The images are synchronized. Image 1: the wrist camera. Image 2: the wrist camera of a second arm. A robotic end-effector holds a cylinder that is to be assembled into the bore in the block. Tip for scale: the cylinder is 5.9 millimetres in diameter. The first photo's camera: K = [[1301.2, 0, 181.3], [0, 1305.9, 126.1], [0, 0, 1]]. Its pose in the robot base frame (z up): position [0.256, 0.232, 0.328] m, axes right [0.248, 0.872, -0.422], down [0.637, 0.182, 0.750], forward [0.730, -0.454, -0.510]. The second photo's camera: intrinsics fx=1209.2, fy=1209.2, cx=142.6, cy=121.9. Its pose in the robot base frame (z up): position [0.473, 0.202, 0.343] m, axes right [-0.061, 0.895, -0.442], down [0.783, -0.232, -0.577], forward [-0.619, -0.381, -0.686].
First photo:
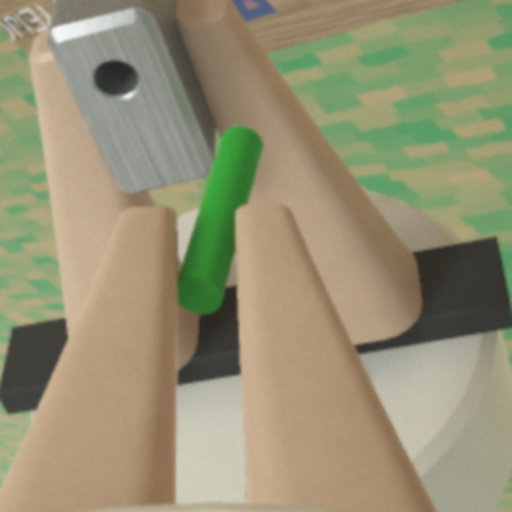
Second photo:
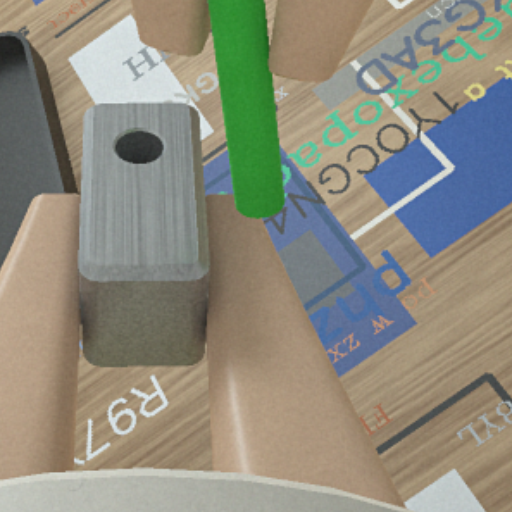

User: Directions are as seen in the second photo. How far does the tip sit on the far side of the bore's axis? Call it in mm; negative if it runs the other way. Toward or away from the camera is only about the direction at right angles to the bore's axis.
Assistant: -12
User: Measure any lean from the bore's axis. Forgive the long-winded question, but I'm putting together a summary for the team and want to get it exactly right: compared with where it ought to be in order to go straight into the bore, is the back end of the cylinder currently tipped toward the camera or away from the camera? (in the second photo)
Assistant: Away
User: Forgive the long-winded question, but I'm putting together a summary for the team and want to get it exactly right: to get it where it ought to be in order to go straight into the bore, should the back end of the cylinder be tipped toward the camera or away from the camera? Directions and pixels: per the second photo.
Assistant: Toward
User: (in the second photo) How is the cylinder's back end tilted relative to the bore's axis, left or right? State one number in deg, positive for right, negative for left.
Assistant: -9
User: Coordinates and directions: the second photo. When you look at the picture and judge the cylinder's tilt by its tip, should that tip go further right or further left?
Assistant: The tip should go further left.
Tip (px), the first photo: (242, 143)
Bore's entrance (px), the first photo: (116, 80)
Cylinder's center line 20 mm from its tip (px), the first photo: (214, 238)
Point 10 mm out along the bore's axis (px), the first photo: (109, 126)
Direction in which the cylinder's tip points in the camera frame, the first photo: [0.21, -0.59, 0.78]
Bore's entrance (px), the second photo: (139, 145)
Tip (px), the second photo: (260, 201)
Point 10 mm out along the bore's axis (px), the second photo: (139, 85)
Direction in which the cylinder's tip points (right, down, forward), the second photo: [0.15, 0.80, 0.59]
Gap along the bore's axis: 3 mm
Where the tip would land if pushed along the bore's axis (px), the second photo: (258, 219)
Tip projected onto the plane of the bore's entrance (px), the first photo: (242, 129)
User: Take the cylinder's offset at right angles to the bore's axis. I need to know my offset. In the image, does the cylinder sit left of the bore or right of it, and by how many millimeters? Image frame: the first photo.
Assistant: Right of it, 18 mm
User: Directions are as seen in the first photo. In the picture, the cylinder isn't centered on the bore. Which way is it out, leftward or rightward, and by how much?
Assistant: Rightward, 18 mm
